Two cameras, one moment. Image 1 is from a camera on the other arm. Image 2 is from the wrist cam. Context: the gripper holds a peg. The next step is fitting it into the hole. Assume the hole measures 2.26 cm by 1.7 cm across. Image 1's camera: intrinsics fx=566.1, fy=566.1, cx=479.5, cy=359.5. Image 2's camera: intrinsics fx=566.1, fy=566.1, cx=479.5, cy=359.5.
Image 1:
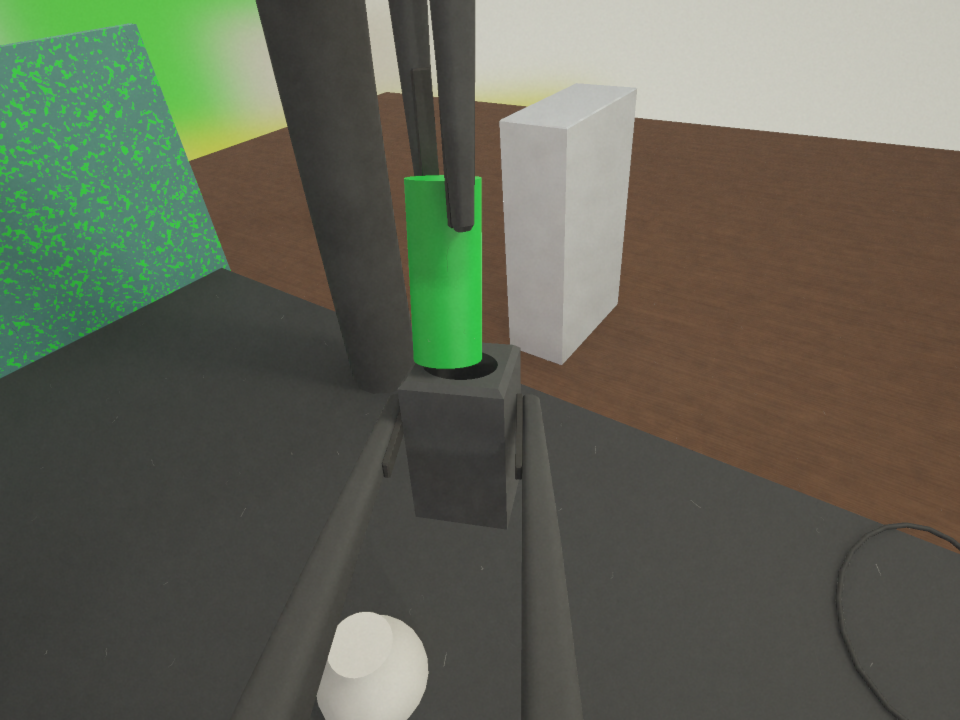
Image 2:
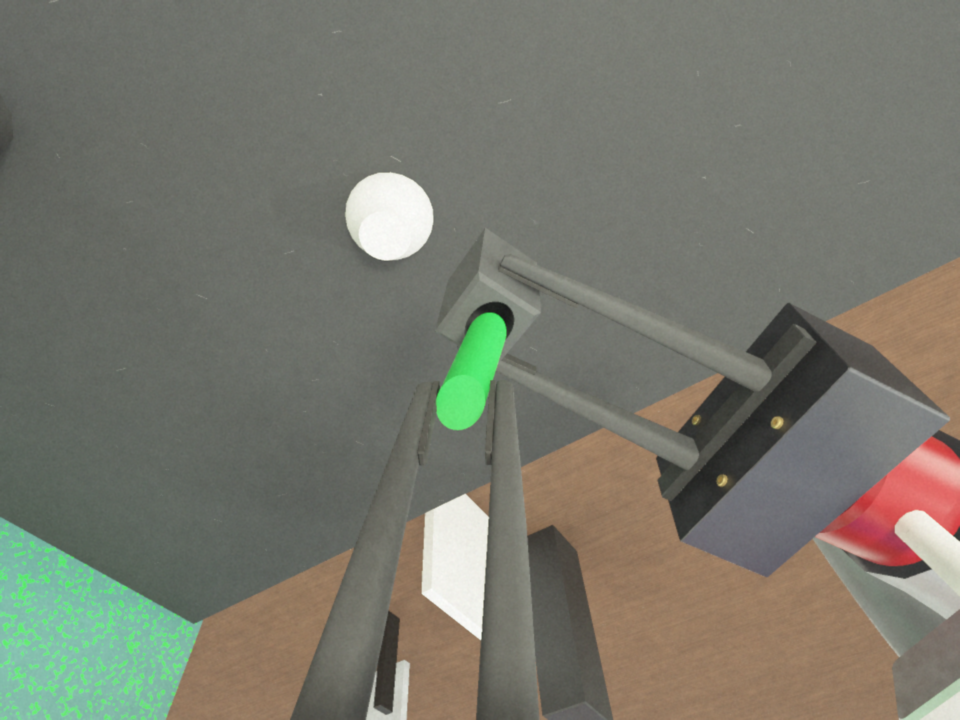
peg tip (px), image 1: x=447, y=358
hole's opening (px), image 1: x=459, y=364
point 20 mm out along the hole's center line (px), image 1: x=455, y=302
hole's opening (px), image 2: x=489, y=326
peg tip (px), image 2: x=486, y=336
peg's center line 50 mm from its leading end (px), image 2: x=460, y=402
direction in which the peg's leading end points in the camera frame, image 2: [0.16, -0.43, 0.89]
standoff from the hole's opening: 2 mm
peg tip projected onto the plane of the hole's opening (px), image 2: x=486, y=333
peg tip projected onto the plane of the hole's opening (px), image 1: x=448, y=364
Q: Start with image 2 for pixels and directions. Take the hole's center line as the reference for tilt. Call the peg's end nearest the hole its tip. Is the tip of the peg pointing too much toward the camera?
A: No
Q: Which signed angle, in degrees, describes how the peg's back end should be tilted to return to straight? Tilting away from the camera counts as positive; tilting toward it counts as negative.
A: +4°
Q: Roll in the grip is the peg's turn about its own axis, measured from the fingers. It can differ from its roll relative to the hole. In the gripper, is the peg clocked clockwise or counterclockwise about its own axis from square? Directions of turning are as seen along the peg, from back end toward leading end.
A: clockwise
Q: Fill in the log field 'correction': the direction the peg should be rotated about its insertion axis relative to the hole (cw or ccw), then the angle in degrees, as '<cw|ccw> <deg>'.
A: cw 14
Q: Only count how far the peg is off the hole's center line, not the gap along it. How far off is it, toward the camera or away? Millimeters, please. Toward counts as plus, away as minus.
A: -3 mm
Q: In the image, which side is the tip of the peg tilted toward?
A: Right
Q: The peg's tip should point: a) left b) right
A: a
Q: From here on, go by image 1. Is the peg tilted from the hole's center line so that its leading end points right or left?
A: left
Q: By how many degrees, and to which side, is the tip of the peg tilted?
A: 3° to the left
